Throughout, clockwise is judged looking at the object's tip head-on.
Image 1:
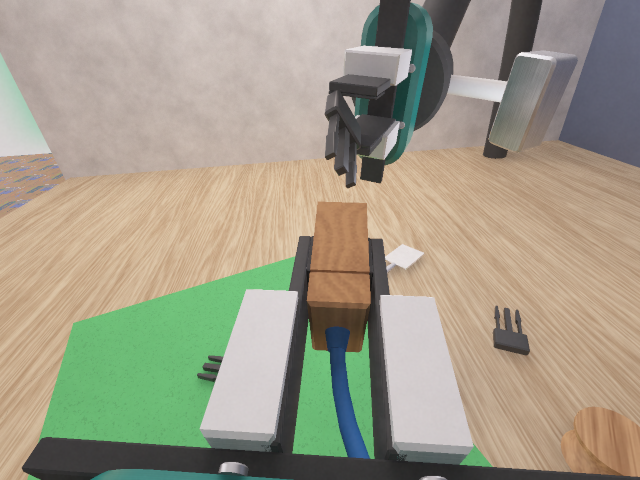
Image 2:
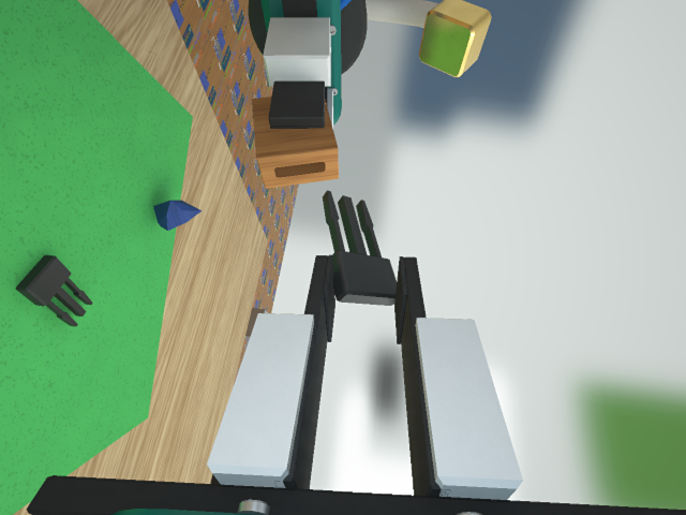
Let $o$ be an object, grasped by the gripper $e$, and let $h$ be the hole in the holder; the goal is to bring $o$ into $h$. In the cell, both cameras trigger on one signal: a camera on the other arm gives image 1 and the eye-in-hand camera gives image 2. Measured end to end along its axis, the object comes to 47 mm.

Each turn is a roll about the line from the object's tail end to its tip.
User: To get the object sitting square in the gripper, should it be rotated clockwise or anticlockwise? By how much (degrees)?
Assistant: clockwise, 33 degrees
